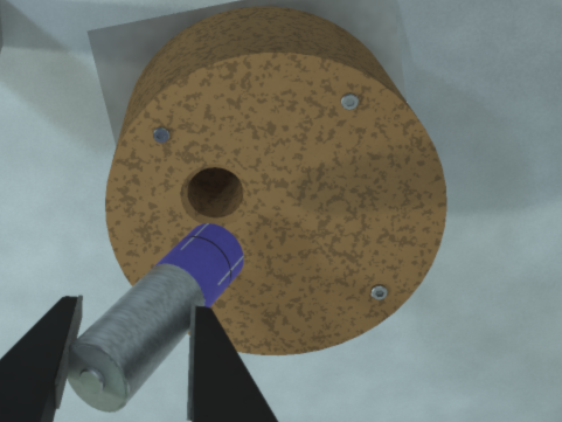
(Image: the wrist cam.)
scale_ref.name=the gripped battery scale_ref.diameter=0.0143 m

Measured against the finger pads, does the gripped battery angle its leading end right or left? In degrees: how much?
right, 26°
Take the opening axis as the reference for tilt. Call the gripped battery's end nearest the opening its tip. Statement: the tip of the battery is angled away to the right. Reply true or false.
true
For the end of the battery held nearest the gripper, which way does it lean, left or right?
left
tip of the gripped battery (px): (215, 251)
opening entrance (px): (215, 195)
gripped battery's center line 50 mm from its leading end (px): (94, 378)
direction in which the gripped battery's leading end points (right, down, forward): [0.52, -0.28, 0.81]
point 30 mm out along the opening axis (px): (216, 256)
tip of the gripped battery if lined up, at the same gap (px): (216, 248)
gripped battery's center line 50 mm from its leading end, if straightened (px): (218, 403)
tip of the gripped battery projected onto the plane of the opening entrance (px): (214, 198)
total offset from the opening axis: 1 mm
